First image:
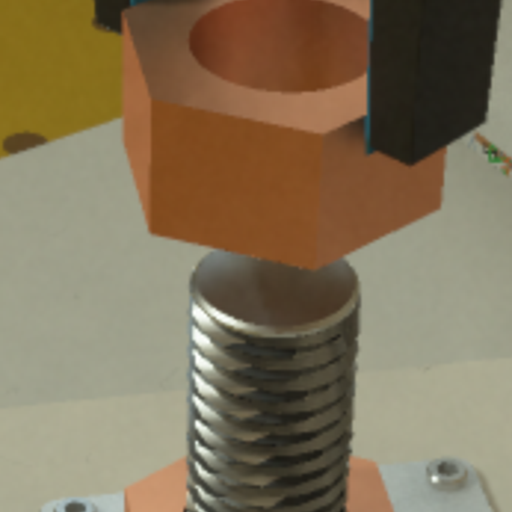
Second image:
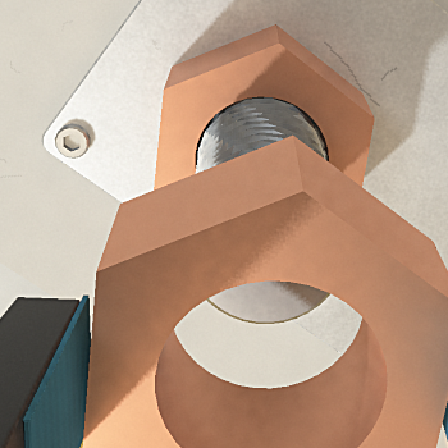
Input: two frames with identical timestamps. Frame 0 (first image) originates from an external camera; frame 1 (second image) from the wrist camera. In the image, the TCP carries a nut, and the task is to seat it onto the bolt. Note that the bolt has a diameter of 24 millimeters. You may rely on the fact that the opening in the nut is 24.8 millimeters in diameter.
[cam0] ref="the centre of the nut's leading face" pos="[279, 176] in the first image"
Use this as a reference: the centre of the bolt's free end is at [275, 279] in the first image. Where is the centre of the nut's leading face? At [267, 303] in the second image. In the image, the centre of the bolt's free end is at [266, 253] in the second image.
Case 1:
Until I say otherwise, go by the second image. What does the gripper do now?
It's lined up and straight, so guide it straight on.
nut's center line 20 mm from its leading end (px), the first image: [285, 45]
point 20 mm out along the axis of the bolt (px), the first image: [280, 155]
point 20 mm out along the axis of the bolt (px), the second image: [269, 316]
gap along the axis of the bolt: 16.6 mm
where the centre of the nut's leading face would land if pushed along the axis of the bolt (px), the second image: [265, 252]
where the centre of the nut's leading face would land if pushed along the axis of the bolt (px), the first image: [275, 278]
